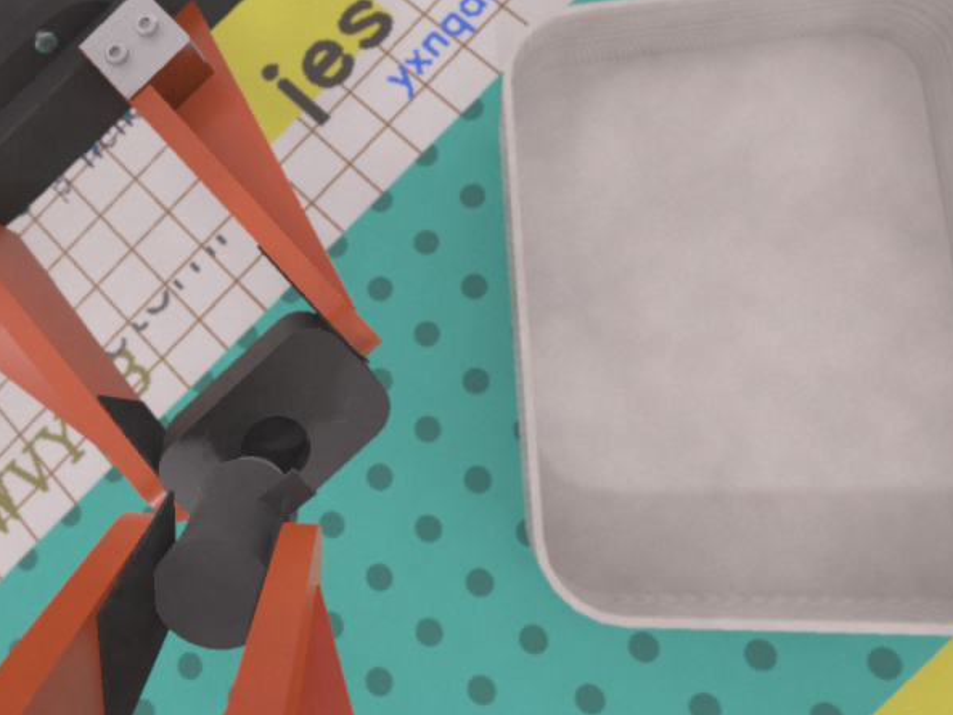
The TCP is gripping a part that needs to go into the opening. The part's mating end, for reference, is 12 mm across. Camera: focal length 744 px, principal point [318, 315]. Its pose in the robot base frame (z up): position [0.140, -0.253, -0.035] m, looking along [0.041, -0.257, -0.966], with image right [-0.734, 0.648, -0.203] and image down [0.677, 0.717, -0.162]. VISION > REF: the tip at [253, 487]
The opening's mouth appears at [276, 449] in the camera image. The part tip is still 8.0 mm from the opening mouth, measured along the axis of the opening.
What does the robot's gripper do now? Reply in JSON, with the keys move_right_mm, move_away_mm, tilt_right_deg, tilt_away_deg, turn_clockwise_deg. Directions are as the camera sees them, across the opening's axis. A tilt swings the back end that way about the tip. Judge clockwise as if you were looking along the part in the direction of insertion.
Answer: {"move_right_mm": 4.8, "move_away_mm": -2.8, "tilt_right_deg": 14, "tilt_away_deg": -2, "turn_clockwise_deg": 0}
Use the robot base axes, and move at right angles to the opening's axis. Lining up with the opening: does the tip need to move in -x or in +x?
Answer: -x
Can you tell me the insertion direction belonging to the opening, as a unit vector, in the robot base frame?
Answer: [0.00, -0.48, -0.88]
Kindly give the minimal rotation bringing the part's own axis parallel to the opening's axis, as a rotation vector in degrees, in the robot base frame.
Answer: [-6, -11, 6]
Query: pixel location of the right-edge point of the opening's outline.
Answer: [310, 443]
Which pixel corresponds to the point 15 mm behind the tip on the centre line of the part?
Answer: [235, 537]
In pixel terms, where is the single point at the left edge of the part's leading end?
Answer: [220, 489]
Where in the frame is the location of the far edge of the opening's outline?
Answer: [281, 481]
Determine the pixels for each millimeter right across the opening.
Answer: 5.7
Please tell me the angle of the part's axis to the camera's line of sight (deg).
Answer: 31°
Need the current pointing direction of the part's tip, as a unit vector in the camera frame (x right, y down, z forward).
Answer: [0.10, -0.27, 0.96]
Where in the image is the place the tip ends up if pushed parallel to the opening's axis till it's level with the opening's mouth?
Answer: [251, 468]
